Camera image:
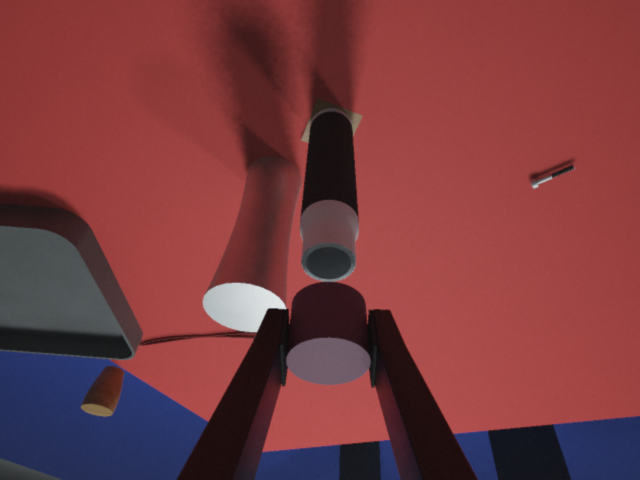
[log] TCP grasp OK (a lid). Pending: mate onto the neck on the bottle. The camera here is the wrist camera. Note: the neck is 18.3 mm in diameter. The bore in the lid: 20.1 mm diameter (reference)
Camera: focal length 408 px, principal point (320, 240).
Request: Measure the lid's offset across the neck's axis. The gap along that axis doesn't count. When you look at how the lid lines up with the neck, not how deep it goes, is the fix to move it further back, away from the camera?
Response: No
